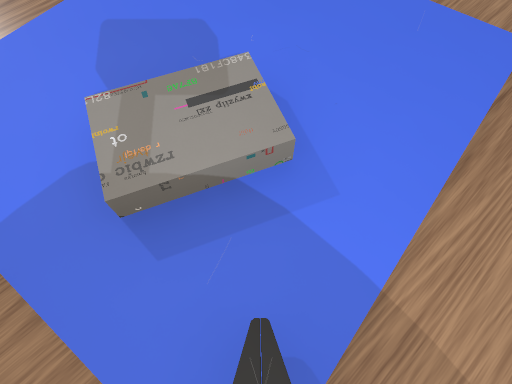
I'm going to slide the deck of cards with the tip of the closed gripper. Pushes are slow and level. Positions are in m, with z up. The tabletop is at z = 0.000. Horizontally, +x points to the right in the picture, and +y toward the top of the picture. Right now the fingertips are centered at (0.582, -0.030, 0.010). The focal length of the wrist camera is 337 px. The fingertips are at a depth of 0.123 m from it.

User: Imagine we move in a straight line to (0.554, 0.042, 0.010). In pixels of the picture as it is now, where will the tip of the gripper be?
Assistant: (198, 156)

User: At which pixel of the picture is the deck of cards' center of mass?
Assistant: (189, 128)

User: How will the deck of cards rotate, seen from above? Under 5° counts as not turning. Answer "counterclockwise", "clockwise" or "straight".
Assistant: straight

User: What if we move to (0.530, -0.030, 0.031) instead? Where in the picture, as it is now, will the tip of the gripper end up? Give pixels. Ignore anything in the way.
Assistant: (93, 313)

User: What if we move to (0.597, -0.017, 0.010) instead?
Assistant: (298, 285)

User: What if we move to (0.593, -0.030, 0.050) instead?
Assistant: (300, 303)

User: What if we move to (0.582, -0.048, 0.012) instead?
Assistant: (260, 378)
